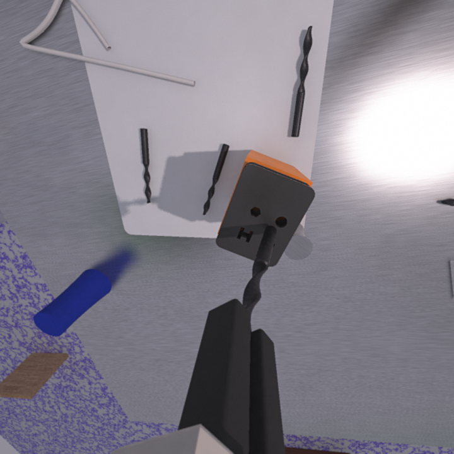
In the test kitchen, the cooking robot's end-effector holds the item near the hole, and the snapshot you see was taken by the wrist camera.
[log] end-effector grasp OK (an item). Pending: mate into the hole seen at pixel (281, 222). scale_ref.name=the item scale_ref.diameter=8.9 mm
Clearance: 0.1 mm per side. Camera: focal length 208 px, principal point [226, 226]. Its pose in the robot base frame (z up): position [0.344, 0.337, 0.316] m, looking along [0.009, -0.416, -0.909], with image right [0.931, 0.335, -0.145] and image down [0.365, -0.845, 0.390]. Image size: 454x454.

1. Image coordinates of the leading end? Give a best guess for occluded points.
[270, 230]
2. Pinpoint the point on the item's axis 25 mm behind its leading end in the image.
[266, 247]
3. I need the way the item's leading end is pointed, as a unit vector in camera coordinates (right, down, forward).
[0.31, -0.45, 0.84]
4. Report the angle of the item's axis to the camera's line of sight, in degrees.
29 degrees
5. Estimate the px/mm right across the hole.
1.3
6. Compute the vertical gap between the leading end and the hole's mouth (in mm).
3.7 mm
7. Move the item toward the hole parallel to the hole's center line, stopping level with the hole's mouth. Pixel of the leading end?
[270, 228]
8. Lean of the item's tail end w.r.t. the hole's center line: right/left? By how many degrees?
left, 11 degrees
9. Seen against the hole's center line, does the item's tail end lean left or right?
left
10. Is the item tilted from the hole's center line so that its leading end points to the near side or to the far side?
near side
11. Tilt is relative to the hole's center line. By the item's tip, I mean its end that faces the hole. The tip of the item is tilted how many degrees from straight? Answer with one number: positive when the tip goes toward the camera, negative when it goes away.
+2°
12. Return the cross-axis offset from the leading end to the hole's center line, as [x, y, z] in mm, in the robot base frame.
[5.1, 7.8, 0.0]
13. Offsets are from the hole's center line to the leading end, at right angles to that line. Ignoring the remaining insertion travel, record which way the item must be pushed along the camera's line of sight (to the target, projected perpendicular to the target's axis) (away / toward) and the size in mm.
Toward, 3.6 mm
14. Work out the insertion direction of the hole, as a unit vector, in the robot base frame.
[0.00, 0.00, -1.00]
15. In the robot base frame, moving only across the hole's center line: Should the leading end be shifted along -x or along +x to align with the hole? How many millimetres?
+x, 5.1 mm
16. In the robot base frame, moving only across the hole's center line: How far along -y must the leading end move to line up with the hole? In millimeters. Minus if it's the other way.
-7.8
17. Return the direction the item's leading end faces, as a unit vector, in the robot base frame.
[0.13, 0.14, -0.98]
